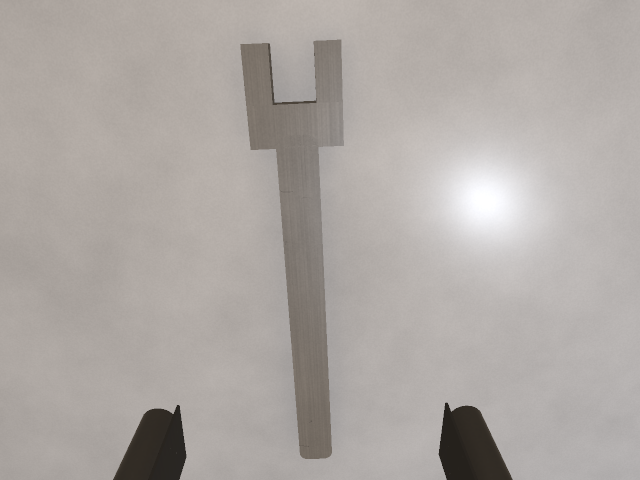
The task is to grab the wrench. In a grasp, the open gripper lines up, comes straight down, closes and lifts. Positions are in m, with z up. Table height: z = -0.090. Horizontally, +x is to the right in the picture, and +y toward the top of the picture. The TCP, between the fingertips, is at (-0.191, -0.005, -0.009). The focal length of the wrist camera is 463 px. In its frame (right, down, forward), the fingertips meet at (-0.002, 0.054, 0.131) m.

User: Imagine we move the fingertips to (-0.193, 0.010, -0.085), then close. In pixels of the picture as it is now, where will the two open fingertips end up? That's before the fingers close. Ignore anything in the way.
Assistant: (219, 268) and (391, 267)

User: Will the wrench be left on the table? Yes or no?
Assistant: No
